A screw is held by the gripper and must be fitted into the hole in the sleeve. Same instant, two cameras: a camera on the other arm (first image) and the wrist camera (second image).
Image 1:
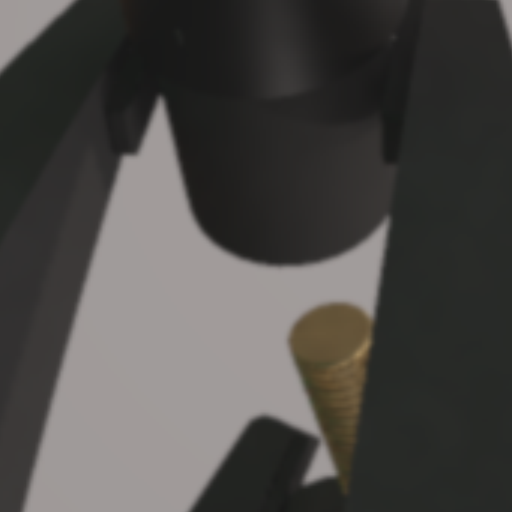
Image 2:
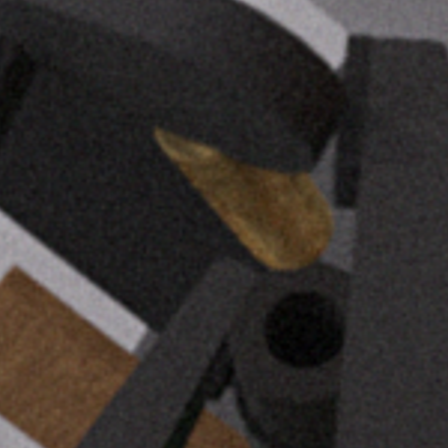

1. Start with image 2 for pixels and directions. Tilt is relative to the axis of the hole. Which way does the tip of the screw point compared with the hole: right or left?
Right

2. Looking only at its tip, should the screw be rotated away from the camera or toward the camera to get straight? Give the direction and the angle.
Toward the camera, 2.4°

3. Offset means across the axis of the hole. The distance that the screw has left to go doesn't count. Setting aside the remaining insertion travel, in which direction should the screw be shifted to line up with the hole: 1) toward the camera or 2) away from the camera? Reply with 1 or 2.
1

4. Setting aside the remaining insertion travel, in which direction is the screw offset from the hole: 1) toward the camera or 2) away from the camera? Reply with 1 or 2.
2
